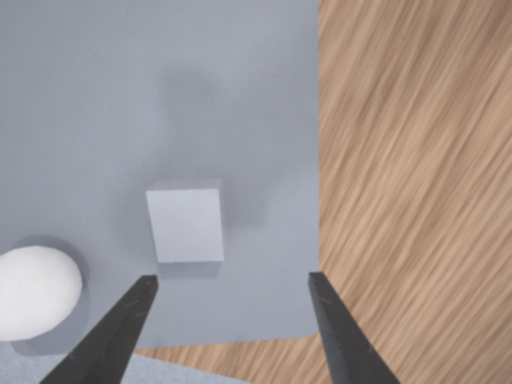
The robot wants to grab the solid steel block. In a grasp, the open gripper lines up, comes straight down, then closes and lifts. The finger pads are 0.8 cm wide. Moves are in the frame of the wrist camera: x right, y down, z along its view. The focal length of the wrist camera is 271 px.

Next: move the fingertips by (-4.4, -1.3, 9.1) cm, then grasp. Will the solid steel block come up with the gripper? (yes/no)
yes

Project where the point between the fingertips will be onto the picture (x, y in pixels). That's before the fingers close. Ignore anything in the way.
(187, 225)

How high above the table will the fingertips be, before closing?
1.5 cm

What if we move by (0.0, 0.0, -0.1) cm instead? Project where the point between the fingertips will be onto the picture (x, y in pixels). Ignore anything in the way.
(233, 280)

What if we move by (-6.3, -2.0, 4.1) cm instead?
(135, 224)
